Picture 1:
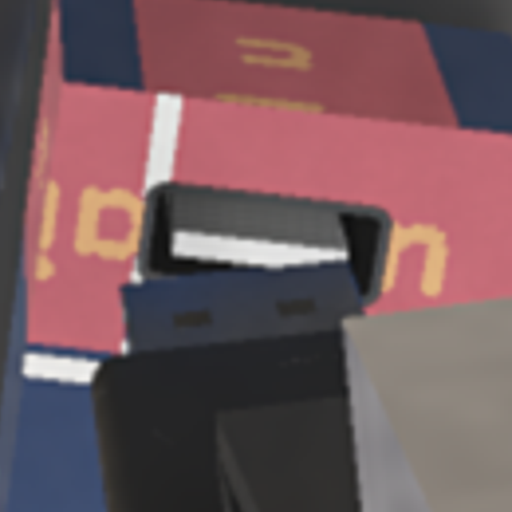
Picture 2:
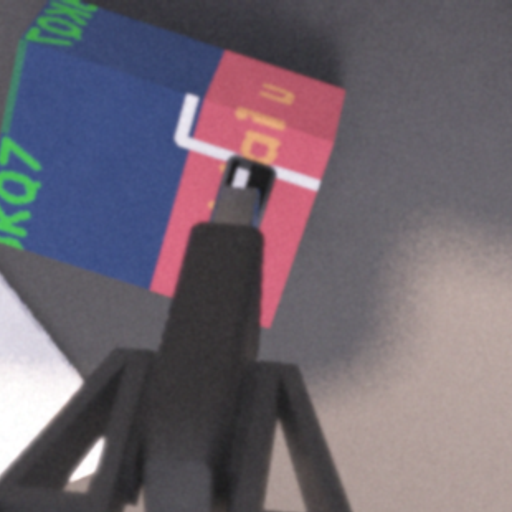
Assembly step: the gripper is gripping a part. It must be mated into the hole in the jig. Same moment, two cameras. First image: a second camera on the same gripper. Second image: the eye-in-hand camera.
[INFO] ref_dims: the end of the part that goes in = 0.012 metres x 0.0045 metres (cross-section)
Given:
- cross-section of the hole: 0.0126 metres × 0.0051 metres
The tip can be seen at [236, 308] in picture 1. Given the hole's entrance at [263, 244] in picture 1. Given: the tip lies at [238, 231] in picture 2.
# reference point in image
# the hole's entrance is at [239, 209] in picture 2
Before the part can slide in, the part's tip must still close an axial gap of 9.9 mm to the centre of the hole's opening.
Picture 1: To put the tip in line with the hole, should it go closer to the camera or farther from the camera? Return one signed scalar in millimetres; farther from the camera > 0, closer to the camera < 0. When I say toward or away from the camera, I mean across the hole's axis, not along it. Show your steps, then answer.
Picture 1: tip at [236, 308], hole at [263, 244]
Picture 2: tip at [238, 231], hole at [239, 209]
Let g be the gap along the axis, d the offset away from picture 1's camera, and s the offset to the right in picture 1
s ≈ -2.1 mm
In picture 1 it looks 3.0 mm out along the axis: 0.43 g + 0.9 d + 0.01 s = 3.0
In picture 2 it looks 0.7 mm across the axis (right is positive): -0.95 d + 0.31 s = 0.7
Solving: g = 10.0 mm, d = -1.4 mm
=> 1.4

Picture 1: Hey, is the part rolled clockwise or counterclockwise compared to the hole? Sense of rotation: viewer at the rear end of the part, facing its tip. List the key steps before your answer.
Across its tip, its midline runs from [122, 320] to [350, 295]
Matched to the hole, that would run from [122, 295] to [349, 320]
So it's rolled about 14° counterclockwise
=> counterclockwise

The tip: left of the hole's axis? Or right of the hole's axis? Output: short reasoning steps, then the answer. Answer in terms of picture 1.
Tip at [236, 308], hole at [263, 244]
Gap along the axis ≈ 9.9 mm
Pushed straight in, it lands at [222, 228]
Its miss has a component of 37.2 px left
Scale that way ≈ 18.08 px/mm
Offset = 37.2 / 18.08 = 2.1 mm
=> left

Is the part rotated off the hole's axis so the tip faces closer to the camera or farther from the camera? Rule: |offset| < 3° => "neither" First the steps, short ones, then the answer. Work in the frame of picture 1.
Tip at [236, 308]
10 mm back along its center line: [259, 391]
If it were straight, that would be at [251, 399]
The difference has a component of 6.9 px closer to the camera
At about 18.24 px/mm, that's 6.9 / 18.24 = 0.4 mm
Its rear end leans asin(0.4 / 10) = 2° that way, so its tip points farther from the camera
=> neither
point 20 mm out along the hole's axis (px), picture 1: [297, 419]
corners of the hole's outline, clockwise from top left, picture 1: [157, 190], [383, 216], [369, 299], [145, 272]
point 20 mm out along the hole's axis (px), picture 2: [212, 290]
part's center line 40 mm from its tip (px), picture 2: [192, 444]
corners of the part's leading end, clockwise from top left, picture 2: [219, 184], [259, 187], [255, 277], [217, 274]
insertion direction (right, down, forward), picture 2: [0.11, -0.55, 0.83]
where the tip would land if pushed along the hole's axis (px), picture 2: [249, 194]
